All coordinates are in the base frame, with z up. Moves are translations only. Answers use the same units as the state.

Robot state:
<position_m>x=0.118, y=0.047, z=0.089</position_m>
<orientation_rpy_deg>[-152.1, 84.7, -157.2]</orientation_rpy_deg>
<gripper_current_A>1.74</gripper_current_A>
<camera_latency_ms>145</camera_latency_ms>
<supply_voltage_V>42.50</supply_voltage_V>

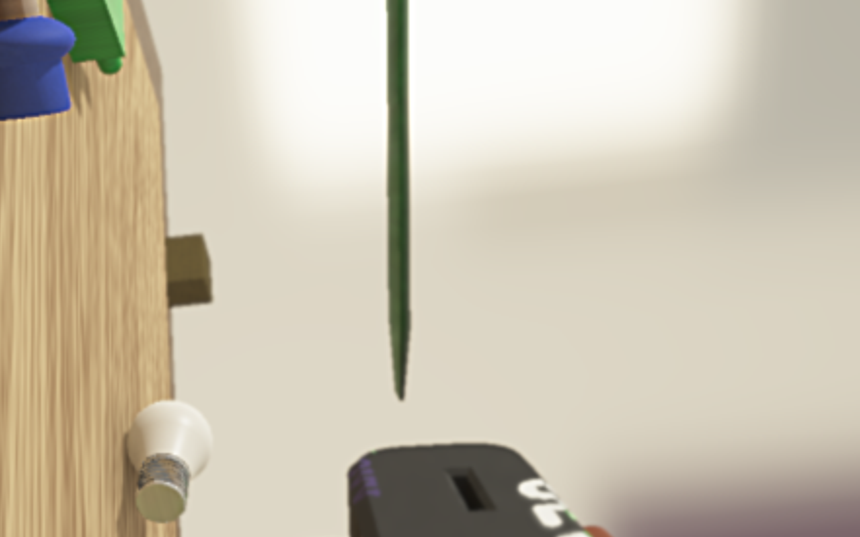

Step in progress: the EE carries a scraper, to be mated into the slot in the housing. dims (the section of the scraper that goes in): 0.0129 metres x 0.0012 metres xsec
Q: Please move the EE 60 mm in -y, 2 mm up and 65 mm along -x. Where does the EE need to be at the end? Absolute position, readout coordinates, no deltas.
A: x=0.053, y=-0.013, z=0.091
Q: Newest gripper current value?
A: 1.74 A
